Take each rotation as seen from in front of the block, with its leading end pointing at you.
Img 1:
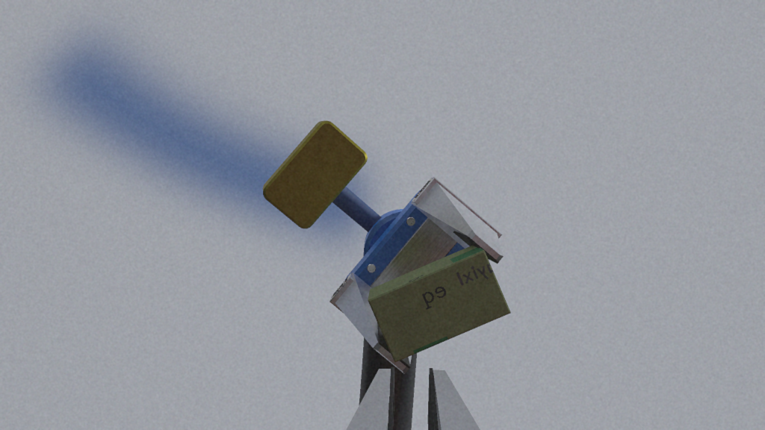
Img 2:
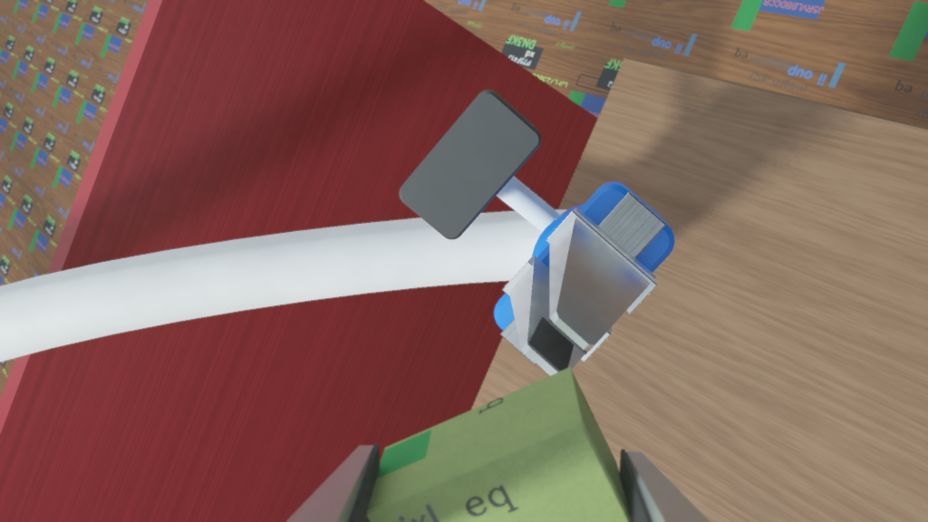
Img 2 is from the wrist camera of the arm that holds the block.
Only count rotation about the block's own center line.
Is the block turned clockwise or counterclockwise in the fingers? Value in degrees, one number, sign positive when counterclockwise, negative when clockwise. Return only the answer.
-27
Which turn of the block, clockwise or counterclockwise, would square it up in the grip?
counterclockwise
